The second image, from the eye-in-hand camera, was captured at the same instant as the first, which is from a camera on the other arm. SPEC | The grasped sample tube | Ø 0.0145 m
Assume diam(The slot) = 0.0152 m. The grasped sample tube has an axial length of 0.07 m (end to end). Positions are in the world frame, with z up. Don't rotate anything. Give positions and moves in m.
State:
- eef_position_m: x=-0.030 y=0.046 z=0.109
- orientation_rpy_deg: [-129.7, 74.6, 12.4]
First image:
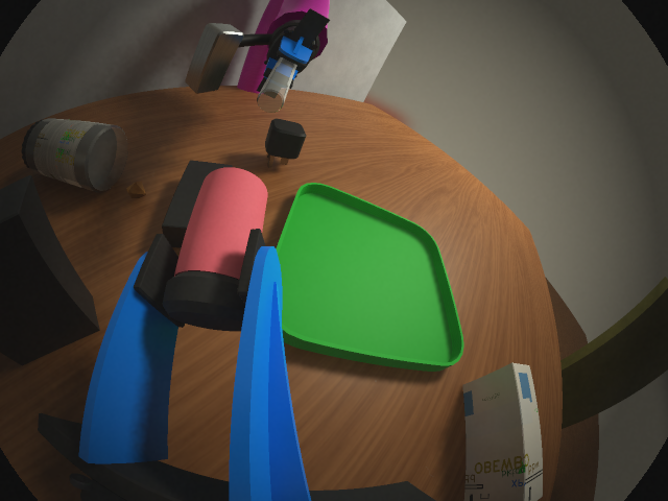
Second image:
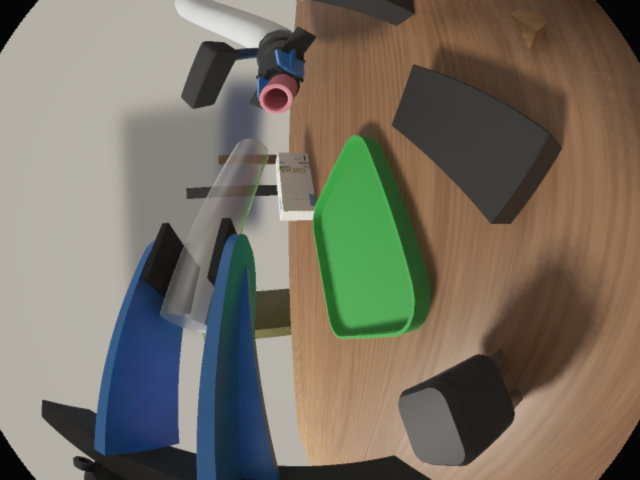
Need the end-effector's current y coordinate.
0.046
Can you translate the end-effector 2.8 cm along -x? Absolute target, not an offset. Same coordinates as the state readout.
x=-0.058 y=0.046 z=0.109
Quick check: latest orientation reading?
[-129.7, 74.6, 12.4]
